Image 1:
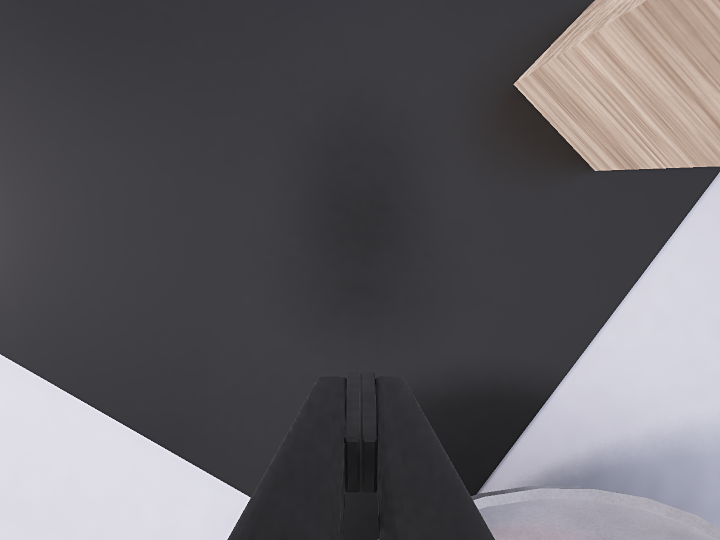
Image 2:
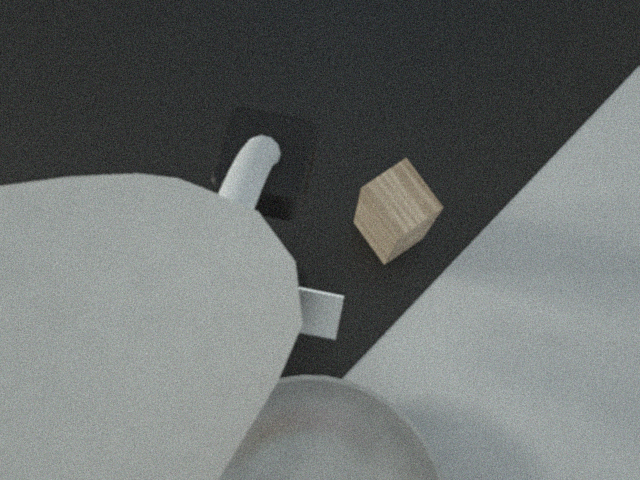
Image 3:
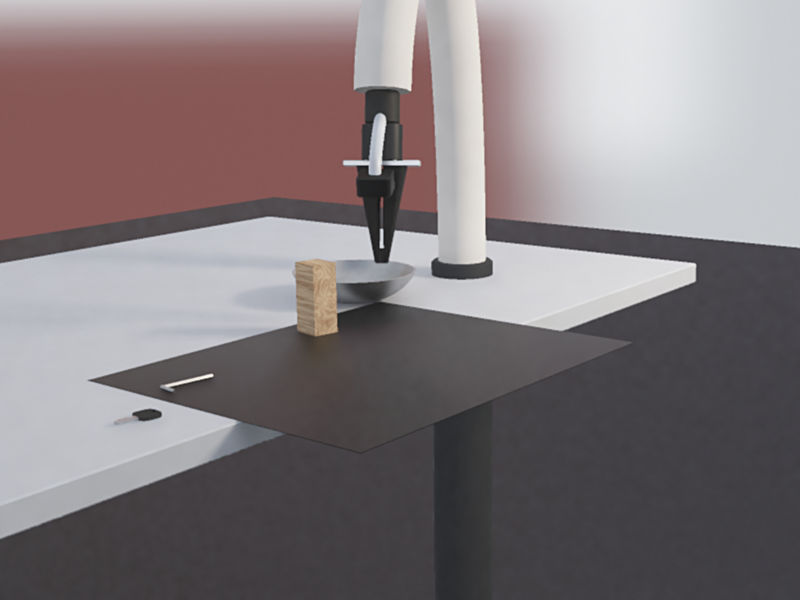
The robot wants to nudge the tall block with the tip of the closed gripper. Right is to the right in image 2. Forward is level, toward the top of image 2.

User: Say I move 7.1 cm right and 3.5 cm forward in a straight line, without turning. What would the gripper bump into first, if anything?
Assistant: The tall block
